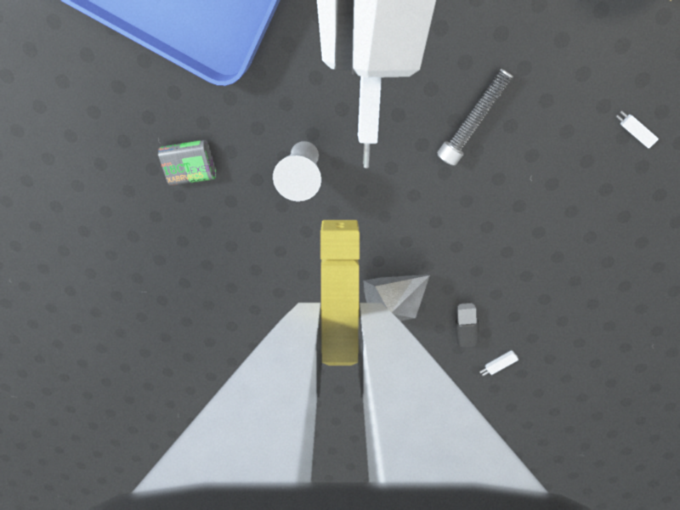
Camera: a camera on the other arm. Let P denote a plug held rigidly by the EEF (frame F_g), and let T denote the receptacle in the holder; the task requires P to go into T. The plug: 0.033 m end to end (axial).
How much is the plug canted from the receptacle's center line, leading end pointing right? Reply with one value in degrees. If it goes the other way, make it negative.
-2
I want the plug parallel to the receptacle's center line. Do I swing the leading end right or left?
Right
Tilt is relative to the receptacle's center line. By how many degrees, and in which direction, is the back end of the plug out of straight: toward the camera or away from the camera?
8°, toward the camera
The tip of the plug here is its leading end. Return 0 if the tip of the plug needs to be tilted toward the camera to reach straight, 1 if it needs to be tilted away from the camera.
0
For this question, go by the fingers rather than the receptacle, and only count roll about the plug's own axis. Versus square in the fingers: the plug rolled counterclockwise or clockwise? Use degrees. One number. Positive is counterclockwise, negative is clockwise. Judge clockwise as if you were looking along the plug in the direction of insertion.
-27
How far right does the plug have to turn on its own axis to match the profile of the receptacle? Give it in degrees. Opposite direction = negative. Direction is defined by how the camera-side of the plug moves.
-1
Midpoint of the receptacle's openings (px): [340, 225]
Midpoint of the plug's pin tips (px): [365, 165]
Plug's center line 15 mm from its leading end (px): [369, 109]
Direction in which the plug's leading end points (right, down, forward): [-0.04, 0.91, 0.40]
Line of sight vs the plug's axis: 75 degrees
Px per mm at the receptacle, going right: 3.6
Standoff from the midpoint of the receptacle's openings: 17 mm
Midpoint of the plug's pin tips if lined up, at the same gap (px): [340, 164]
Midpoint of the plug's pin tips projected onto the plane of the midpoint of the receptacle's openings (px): [365, 226]
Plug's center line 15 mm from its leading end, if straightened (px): [366, 108]
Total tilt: 8 degrees
